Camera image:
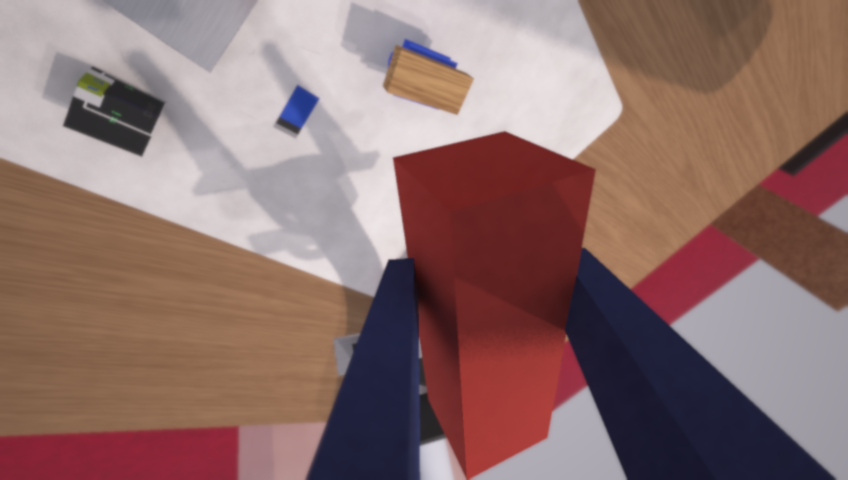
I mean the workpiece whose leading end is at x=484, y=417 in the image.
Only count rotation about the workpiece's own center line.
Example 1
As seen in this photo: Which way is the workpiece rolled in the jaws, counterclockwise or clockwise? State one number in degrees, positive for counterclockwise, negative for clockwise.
22

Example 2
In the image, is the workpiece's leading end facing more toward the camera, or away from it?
away

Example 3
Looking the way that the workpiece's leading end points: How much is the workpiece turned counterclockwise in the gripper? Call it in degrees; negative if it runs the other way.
22
